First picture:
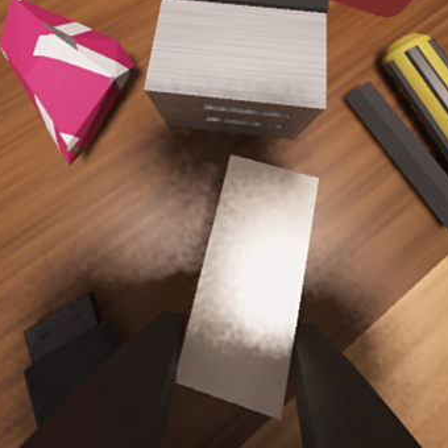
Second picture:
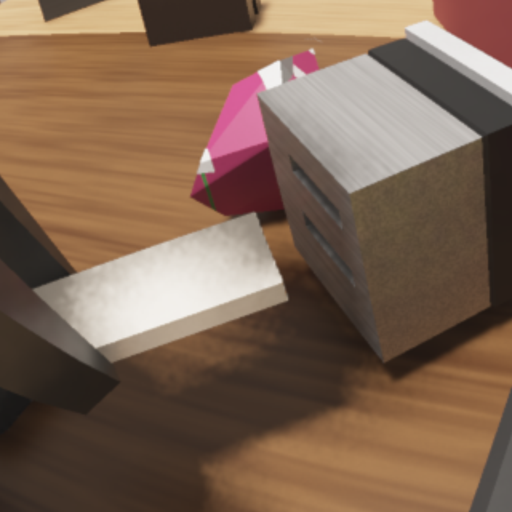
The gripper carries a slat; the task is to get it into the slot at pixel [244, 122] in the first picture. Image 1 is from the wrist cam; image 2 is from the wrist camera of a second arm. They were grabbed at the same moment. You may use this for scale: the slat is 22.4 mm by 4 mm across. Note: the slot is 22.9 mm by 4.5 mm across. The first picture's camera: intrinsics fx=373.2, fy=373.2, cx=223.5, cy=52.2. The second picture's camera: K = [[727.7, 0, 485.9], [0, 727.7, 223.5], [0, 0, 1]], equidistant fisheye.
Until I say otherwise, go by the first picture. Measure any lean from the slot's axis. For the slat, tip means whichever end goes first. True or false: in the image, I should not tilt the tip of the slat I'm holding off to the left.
False

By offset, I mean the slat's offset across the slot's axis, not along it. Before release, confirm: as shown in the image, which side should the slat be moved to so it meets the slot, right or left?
Left

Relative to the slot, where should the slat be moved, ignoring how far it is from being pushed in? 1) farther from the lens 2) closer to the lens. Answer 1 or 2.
1

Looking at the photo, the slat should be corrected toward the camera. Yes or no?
No
